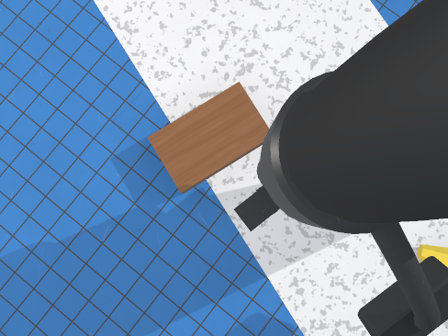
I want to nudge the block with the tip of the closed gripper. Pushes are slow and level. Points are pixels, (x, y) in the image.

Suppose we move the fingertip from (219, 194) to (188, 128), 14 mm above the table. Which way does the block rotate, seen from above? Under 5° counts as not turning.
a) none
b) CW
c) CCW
b
